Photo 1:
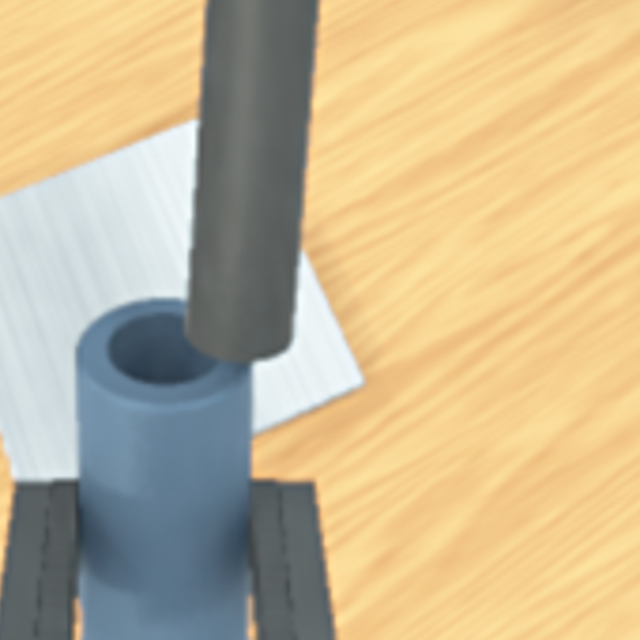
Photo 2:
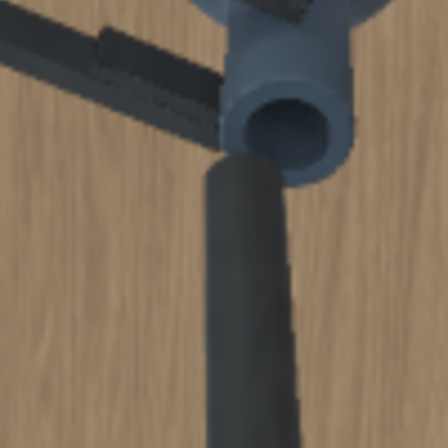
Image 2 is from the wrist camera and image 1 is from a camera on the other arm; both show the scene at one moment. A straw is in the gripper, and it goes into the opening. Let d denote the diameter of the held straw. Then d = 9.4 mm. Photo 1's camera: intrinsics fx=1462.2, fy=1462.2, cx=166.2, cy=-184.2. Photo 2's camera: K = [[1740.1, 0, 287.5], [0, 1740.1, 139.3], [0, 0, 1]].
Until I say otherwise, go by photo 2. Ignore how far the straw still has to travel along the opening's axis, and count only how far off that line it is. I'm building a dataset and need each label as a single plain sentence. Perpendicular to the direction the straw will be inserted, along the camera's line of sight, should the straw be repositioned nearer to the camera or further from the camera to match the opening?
It should be repositioned nearer to the camera.
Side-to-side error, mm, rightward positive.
-4.8 mm
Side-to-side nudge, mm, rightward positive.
4.8 mm
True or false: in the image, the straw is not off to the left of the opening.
False
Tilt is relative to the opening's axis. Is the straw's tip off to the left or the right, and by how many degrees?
The left, 3°
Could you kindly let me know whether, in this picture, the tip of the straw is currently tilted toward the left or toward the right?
The tip is tilted toward the left.
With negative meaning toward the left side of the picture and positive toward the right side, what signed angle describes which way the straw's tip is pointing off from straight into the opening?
-3°
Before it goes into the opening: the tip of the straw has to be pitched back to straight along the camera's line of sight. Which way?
Away from the lens
